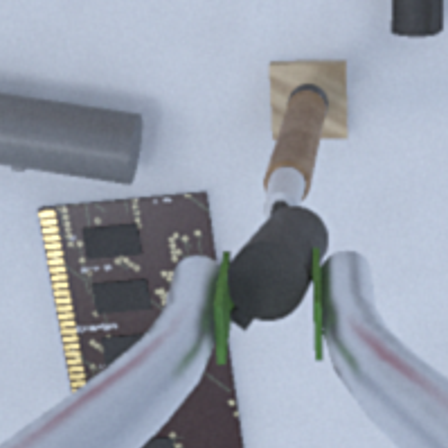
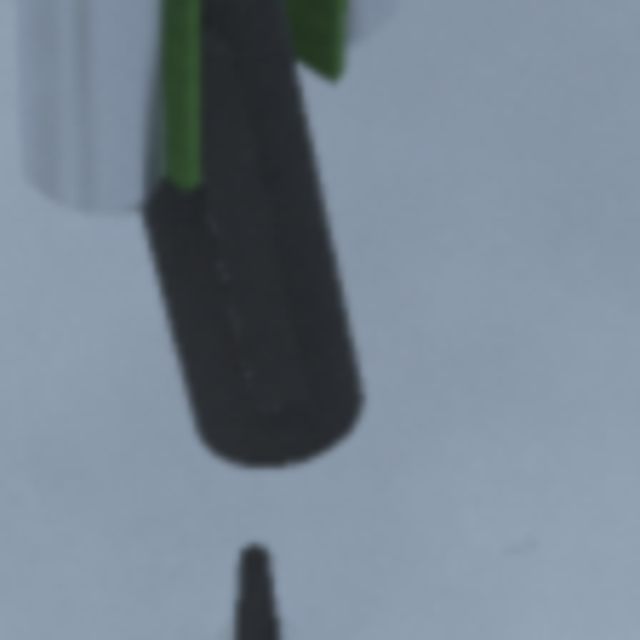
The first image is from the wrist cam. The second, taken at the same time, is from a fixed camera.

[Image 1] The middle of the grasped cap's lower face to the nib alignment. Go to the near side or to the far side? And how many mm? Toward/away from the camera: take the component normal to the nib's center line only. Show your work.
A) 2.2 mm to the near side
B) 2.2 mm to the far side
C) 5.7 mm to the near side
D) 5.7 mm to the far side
Image 1: leading end at [295, 239], nib at [275, 227]
Image 2: leading end at [279, 410], nib at [254, 556]
Let g be the gap along the axis, d the offset away from image 1's camera, and s the offset to the right in image 1
s ≈ 3.5 mm
In image 1 it looks 1.1 mm out along the axis: 0.33 g + 0.94 d - 0.02 s = 1.1
In image 2 it looks 9.0 mm out along the axis: 0.62 g - 0.67 d + 0.41 s = 9.0
Solving: g = 9.8 mm, d = -2.2 mm
So: B
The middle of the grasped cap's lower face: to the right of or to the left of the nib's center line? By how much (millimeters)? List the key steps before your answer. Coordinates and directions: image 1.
Leading end at [295, 239], nib at [275, 227]
Gap along the axis ≈ 9.9 mm
Pushed straight on, it lands at [299, 219]
Its miss has a component of 21.2 px right
Scale that way ≈ 6.07 px/mm
Offset = 21.2 / 6.07 = 3.5 mm
So: Right, 3.5 mm
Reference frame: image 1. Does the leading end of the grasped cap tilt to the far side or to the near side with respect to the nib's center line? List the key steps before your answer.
Leading end at [295, 239]
30 mm back along its center line: [271, 273]
If it were straight, that would be at [279, 311]
The difference has a component of 33.1 px to the near side
At about 6.84 px/mm, that's 33.1 / 6.84 = 4.8 mm
Its tail end leans asin(4.8 / 30) = 9° that way, so its leading end points to the far side
So: Far side
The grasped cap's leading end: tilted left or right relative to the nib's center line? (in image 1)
Right
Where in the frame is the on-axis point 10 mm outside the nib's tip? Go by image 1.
[270, 247]
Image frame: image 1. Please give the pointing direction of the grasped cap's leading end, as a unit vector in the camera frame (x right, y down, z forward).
[0.08, -0.15, 0.99]
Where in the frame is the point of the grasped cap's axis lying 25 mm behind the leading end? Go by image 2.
[208, 102]
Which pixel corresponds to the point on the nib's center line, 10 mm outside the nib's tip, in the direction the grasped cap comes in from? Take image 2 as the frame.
[251, 456]
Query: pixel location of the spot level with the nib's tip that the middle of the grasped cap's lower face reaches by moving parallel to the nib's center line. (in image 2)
[281, 510]
